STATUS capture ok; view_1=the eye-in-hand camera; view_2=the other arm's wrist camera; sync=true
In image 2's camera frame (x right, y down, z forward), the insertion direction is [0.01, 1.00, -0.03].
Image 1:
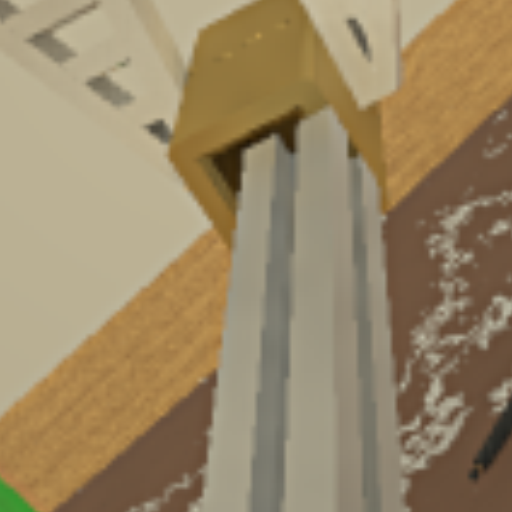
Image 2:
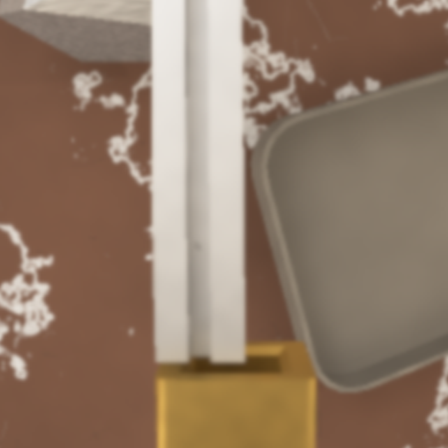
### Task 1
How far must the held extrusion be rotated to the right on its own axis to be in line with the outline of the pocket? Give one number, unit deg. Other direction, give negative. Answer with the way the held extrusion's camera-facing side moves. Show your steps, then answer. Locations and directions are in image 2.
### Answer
Across its tip, its midline runs from (160, 350) to (244, 350)
Matched to the pocket, that would run from (160, 350) to (244, 350)
So it's rolled about 0°
Answer: 0

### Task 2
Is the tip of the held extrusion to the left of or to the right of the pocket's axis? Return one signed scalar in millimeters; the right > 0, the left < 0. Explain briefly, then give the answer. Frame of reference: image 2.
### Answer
Tip at (202, 351), pocket at (236, 358)
Gap along the axis ≈ 1.0 mm
Pushed straight in, it lands at (202, 358)
Its miss has a component of 33.6 px to the left
Scale that way ≈ 8.39 px/mm
Offset = 33.6 / 8.39 = 4.0 mm
Answer: -4.0
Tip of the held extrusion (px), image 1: (311, 166)
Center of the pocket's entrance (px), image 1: (278, 179)
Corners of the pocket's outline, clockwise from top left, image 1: (209, 162), (297, 116), (347, 196), (260, 240)
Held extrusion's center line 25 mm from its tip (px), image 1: (310, 283)
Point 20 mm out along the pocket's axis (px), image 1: (272, 270)
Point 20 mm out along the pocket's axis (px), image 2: (235, 191)
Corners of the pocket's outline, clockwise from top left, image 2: (194, 347), (278, 347), (283, 370), (188, 371)
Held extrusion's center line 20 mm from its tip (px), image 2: (200, 182)
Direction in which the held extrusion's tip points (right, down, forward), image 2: [0.01, 1.00, -0.03]
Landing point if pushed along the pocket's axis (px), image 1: (311, 162)

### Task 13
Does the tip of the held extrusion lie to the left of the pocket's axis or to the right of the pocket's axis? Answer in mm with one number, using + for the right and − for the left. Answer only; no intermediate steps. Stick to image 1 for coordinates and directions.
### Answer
+3.4
